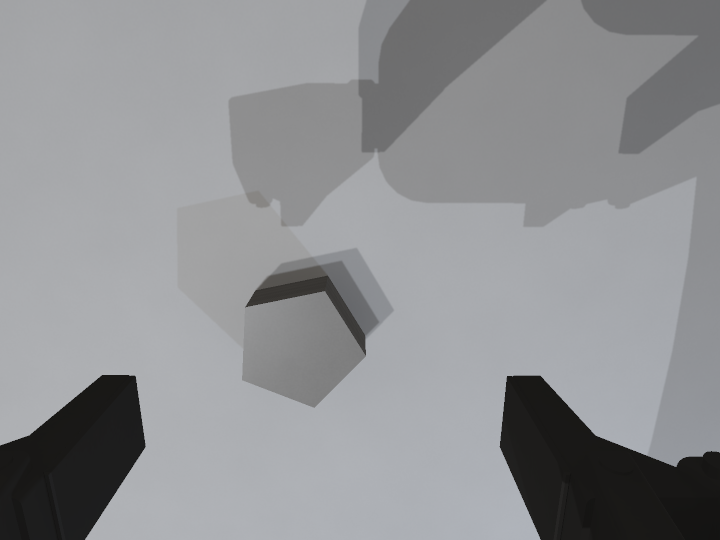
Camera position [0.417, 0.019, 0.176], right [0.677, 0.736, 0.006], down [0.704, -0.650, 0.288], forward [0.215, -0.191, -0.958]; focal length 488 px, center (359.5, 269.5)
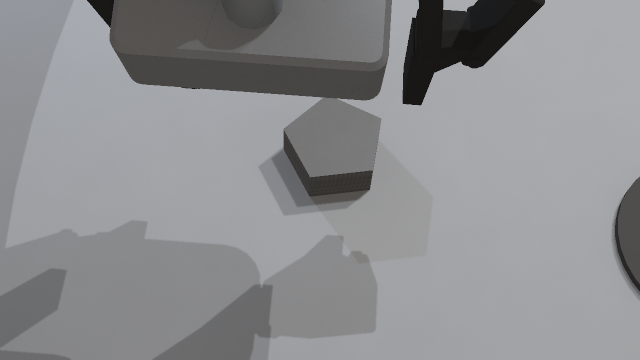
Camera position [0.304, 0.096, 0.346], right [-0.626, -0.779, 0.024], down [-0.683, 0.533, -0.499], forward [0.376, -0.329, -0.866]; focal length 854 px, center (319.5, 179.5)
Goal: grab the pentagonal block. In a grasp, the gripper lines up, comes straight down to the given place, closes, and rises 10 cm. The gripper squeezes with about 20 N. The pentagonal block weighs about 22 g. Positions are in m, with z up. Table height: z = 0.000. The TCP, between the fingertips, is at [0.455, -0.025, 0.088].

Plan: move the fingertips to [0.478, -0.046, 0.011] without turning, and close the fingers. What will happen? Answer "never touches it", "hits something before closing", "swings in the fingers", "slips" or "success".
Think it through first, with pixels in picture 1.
Open fingertips: [239, 370] and [437, 370]
Their height above the table: 0.011 m
Way in: clear.
The fingers overlap it by 0.007 m from their tips.
Width at the pads: 0.036 m
Once gripped, the pads press on it about 20° from head-on.
Weight: about 22 g
Center of mass: [301, 339], 0.012 m horizontally from the middle of where it's gripped
The pads can hold that.
Answer: success

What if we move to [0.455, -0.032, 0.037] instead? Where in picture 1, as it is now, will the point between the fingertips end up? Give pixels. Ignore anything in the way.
[317, 332]

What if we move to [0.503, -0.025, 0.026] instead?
[430, 400]
